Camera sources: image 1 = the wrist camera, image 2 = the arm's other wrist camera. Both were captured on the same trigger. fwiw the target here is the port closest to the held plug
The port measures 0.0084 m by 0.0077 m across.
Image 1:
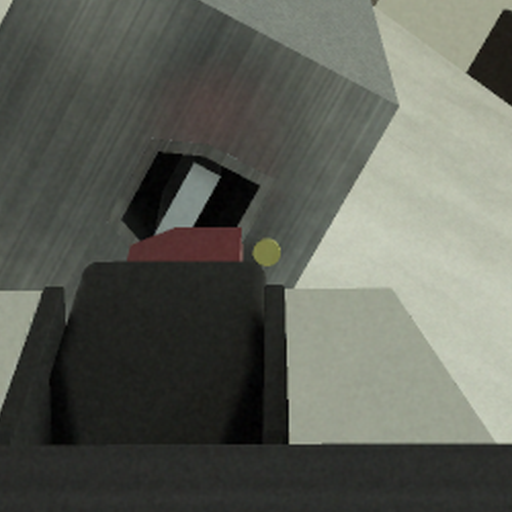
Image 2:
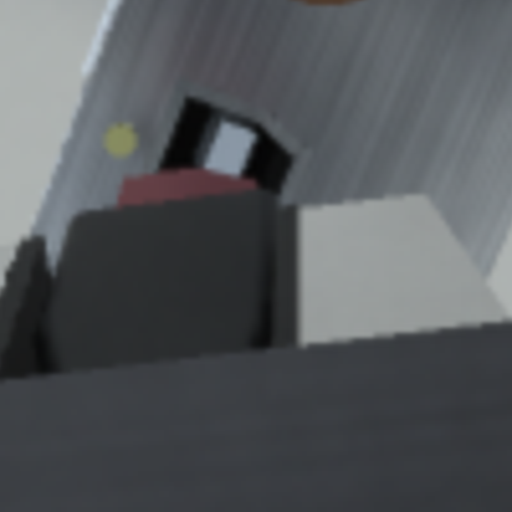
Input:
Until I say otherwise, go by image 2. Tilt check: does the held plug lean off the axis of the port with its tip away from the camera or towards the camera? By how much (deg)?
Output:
Away, 1°
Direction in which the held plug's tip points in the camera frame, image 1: [0.03, -0.26, 0.97]
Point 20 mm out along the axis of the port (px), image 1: (170, 309)
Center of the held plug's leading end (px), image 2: (198, 235)

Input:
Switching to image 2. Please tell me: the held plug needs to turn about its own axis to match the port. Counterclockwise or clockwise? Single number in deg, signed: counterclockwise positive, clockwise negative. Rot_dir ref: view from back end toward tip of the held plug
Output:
-29
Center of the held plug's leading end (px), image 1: (187, 283)
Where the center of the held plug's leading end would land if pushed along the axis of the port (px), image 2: (207, 164)
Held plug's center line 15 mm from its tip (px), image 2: (186, 335)
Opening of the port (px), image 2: (220, 176)
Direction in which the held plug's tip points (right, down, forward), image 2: [0.01, -0.22, 0.98]
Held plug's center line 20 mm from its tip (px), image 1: (167, 415)
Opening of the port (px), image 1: (186, 209)
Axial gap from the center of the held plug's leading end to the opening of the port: 13.0 mm
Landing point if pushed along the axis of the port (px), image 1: (196, 221)

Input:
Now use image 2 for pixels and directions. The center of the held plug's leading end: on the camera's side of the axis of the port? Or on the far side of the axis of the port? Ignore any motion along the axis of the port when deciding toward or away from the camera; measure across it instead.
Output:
Camera's side

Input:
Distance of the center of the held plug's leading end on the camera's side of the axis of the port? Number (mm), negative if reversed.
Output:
0.7

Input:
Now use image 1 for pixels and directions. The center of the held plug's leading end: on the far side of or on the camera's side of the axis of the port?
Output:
Far side

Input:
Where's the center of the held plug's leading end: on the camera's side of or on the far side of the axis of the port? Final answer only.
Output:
Far side
